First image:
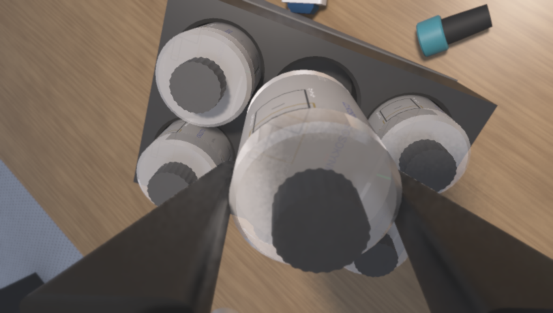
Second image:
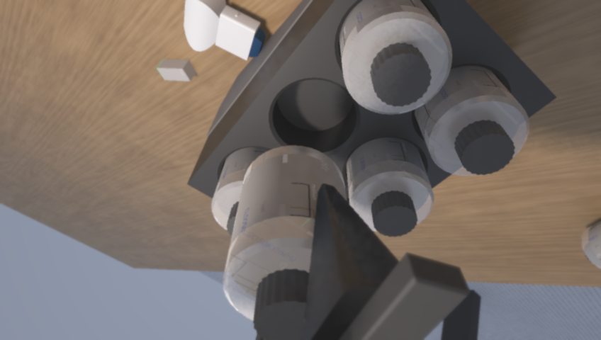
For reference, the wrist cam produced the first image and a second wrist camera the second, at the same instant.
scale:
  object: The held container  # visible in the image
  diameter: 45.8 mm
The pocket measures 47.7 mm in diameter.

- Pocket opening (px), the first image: [313, 103]
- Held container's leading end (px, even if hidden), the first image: [301, 124]
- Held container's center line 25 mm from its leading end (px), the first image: [306, 150]
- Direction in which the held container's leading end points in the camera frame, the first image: [0.00, -0.44, 0.90]
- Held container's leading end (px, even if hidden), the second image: [293, 186]
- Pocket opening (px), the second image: [314, 120]
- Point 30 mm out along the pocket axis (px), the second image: [313, 151]
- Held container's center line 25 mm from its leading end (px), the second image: [292, 223]
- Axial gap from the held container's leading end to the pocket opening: 53.2 mm
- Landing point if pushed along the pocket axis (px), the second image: [299, 126]
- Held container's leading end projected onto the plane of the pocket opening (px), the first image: [302, 91]

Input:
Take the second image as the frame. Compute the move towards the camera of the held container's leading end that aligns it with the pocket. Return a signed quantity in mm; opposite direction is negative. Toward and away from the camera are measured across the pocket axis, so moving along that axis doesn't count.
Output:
4.3

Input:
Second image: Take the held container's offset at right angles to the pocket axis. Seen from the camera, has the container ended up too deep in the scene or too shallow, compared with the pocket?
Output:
Too deep

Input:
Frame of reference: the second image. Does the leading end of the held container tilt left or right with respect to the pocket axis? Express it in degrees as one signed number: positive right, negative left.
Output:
-3

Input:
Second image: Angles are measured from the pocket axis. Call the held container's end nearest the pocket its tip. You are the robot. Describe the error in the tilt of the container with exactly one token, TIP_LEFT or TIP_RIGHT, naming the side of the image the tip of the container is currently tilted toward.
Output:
TIP_LEFT

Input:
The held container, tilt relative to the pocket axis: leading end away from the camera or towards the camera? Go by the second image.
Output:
Away

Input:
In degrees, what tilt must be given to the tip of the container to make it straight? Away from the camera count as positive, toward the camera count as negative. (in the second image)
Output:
-4°

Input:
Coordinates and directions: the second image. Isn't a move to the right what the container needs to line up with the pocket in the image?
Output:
Yes

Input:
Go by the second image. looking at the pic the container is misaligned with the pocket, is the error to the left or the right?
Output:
to the left

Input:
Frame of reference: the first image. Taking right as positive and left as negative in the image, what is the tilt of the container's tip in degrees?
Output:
-4°
